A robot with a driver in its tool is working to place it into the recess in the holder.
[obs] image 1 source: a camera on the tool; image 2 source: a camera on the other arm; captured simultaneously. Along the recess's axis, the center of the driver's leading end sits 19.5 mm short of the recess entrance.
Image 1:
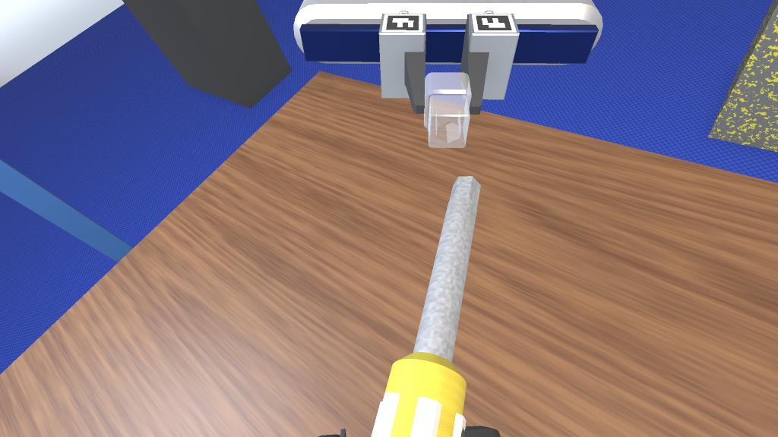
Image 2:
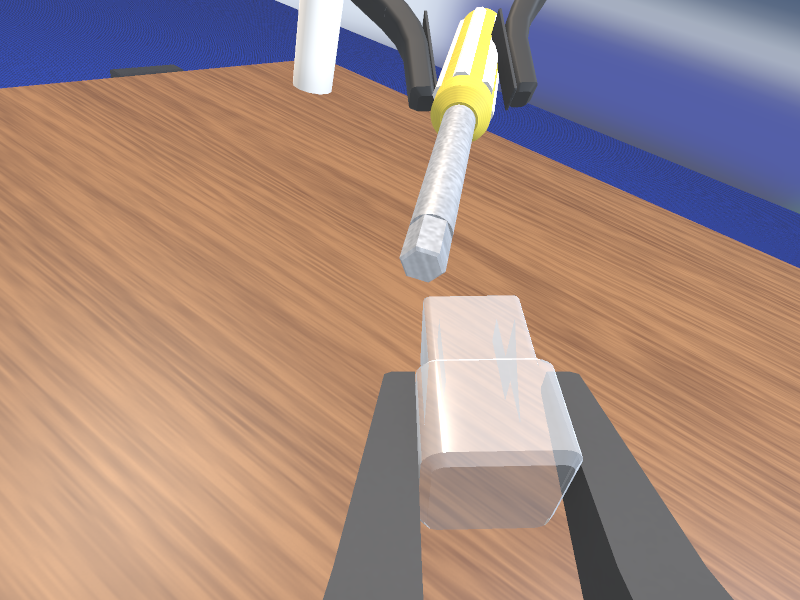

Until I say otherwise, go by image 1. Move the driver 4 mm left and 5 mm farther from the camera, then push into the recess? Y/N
No. That move goes the wrong way. Tilt the driver's tail end 12 degrees right and 5 degrees farther from the camera, pivoting on its leading end. Turn it 17 degrees counterclockwise, as seen from its tail end. Move the driver 4 mm left and 5 mm closer to the camera. Then slide it straight in.
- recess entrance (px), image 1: (448, 132)
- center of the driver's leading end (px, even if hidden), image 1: (467, 184)
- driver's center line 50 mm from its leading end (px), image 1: (437, 329)
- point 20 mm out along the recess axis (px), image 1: (452, 174)
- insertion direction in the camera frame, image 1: [0.05, -0.77, 0.63]
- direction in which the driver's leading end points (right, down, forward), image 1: [0.27, -0.73, 0.63]
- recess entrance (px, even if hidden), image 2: (466, 329)
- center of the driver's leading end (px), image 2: (421, 266)
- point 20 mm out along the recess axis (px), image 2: (452, 243)
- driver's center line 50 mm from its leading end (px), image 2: (455, 135)
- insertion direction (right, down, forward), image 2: [0.02, 0.69, -0.72]
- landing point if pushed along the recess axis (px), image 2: (429, 351)
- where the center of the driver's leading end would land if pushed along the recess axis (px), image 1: (462, 143)
